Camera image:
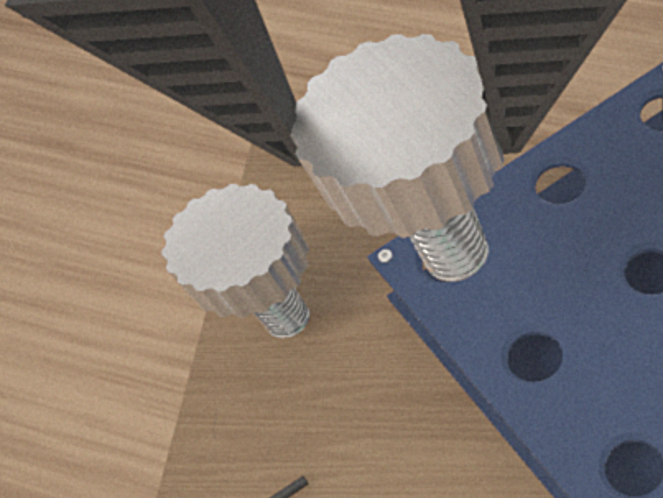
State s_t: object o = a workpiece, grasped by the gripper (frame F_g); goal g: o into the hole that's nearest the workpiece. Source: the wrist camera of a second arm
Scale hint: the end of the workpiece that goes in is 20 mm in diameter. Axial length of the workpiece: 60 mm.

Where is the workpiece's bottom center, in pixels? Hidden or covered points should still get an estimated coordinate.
(457, 254)
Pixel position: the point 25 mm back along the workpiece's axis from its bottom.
(432, 201)
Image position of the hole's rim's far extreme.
(527, 330)
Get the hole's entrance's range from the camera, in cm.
31.4 cm
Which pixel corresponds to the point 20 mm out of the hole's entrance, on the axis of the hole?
(527, 326)
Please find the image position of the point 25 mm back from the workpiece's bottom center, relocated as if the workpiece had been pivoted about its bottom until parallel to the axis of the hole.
(439, 202)
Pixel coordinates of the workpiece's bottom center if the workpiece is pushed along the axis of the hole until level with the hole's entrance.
(492, 358)
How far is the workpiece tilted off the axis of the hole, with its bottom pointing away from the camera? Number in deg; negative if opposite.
-2
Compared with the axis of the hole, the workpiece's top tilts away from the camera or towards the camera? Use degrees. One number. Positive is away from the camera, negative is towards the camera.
2
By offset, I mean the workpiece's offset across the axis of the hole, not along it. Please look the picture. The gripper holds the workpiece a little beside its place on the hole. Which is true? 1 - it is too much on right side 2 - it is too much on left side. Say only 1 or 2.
2
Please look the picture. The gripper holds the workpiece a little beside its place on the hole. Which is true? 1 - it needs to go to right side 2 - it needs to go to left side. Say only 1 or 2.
1
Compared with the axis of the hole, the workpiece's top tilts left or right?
Left
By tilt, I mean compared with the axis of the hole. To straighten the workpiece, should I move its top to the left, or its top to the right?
Top to the right
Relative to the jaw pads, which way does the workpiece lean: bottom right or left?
Right
